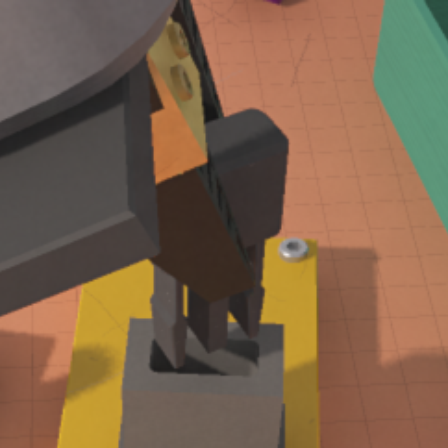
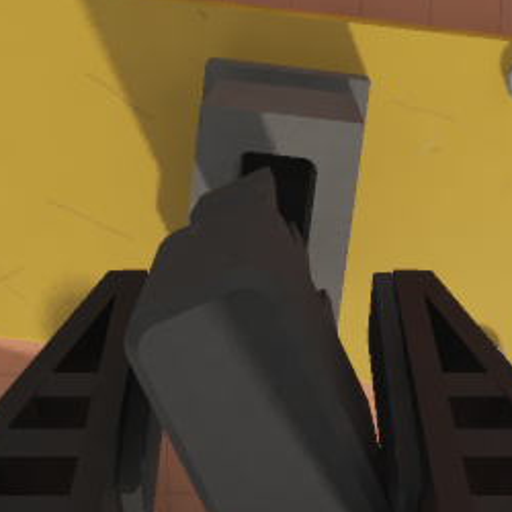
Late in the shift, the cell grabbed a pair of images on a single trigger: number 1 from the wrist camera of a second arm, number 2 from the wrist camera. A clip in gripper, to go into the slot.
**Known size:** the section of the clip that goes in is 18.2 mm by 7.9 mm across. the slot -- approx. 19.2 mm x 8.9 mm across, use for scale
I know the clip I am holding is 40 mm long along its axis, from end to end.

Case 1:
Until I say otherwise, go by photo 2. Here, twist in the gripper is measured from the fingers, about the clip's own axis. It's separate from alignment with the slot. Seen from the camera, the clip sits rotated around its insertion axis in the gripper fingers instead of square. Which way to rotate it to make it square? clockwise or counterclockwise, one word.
clockwise
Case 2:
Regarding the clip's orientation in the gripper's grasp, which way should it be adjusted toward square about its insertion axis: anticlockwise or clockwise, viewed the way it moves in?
Clockwise
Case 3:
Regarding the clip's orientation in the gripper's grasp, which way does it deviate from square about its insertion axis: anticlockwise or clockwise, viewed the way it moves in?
Anticlockwise
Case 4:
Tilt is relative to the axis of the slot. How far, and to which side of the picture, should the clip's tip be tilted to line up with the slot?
2° to the right
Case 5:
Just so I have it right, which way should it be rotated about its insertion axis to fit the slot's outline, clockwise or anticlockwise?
Clockwise
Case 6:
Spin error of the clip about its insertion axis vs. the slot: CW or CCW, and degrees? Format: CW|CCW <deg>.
CCW 31
